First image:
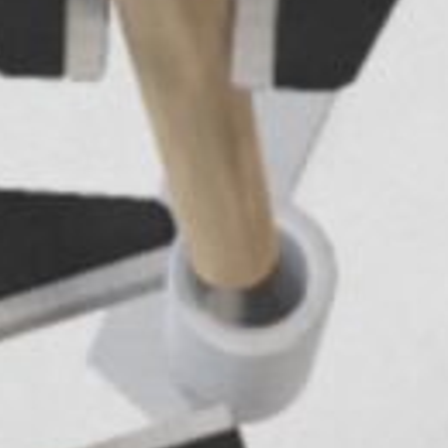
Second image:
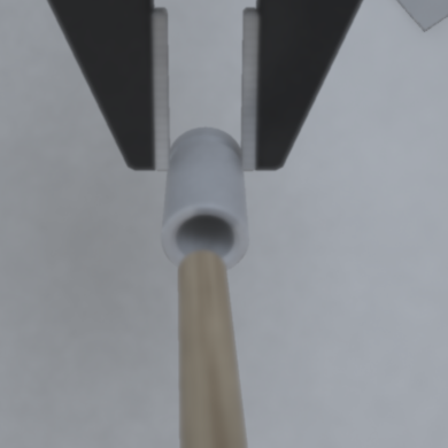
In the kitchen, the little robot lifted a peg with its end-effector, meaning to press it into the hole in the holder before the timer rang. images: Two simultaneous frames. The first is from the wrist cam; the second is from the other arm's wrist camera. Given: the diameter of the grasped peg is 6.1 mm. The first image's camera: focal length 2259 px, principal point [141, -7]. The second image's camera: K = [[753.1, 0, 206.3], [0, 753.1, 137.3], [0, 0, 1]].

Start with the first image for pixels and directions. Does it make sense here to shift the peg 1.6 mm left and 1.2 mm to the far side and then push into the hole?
No. That move goes the wrong way. Swing the peg's rear end 7° right, pivoting on its tip. Shift the peg 1.6 mm right and 1.2 mm to the far side. Then push it straight in.
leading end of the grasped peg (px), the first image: [233, 247]
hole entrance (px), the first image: [253, 271]
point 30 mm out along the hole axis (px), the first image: [278, 127]
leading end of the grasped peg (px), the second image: [202, 271]
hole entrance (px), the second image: [205, 241]
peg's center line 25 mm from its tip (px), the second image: [211, 414]
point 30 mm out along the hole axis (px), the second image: [204, 417]
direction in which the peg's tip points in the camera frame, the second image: [-0.04, -0.39, 0.92]
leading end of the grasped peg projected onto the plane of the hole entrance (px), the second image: [202, 230]
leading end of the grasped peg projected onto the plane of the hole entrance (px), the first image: [228, 283]
